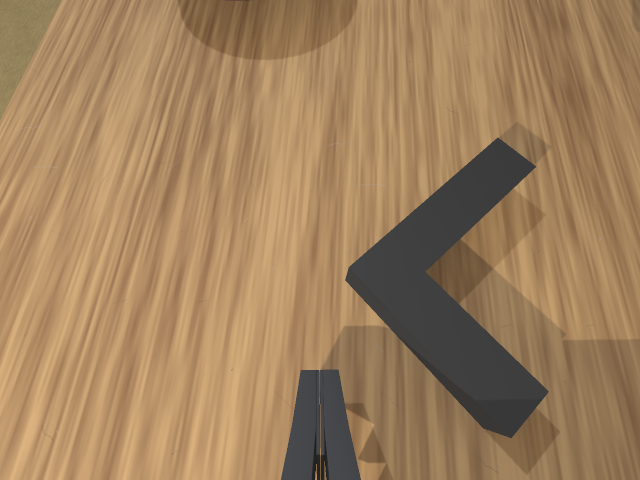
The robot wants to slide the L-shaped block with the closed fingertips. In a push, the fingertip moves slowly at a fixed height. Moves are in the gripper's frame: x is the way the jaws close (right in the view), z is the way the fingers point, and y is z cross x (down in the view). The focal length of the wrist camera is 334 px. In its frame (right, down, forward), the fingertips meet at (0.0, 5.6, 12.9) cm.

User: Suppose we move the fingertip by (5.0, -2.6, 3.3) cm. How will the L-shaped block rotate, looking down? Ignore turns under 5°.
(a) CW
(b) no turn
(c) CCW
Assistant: b

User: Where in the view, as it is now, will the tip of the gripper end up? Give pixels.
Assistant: (433, 277)
